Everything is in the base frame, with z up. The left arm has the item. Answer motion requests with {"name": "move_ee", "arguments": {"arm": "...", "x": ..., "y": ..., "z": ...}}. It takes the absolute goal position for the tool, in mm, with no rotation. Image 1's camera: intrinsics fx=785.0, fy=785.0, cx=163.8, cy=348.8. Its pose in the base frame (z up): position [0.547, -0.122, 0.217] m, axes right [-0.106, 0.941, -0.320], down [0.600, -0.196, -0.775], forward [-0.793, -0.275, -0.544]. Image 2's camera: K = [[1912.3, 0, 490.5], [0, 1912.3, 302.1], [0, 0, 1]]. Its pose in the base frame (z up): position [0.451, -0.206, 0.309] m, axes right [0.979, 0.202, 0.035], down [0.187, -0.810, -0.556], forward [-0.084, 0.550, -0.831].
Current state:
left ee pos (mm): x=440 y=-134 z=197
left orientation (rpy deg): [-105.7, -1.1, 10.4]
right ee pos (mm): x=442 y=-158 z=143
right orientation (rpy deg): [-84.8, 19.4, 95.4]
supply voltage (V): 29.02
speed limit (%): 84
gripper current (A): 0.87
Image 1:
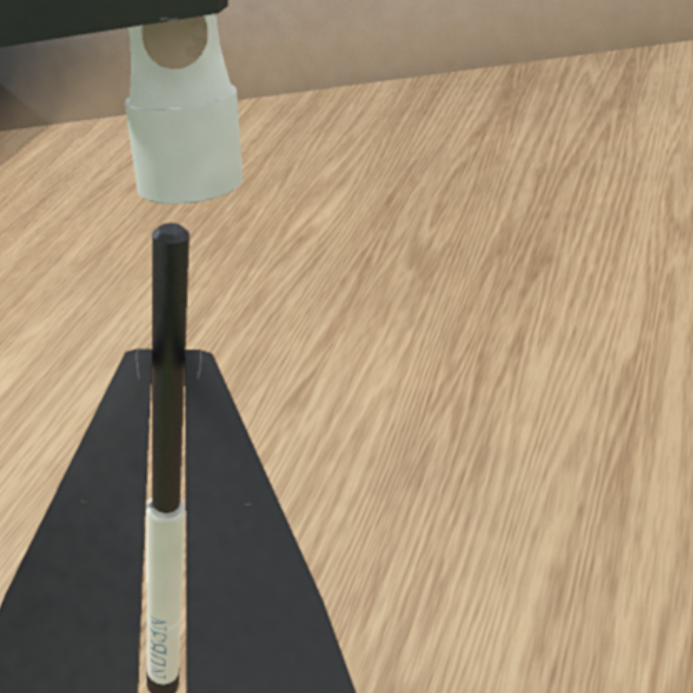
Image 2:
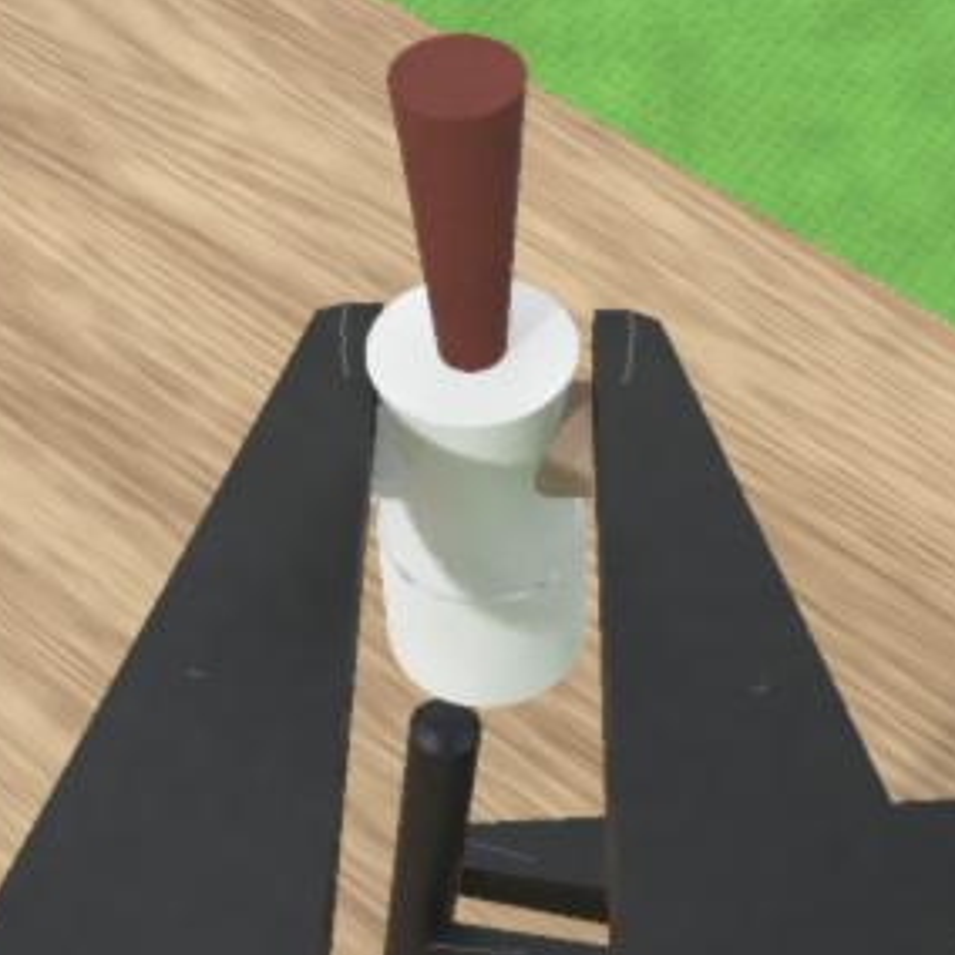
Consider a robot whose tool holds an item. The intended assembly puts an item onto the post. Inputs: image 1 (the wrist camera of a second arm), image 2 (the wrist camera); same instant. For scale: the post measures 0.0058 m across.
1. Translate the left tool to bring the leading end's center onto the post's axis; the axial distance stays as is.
{"name": "move_ee", "arguments": {"arm": "left", "x": 438, "y": -137, "z": 198}}
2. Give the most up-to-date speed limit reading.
84%
